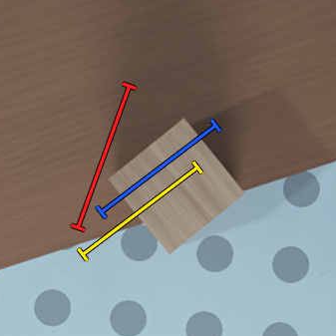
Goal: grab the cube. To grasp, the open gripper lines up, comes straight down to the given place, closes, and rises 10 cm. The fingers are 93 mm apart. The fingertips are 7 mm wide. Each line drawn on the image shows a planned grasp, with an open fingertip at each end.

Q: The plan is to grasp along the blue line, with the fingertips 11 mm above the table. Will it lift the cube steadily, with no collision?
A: Yes
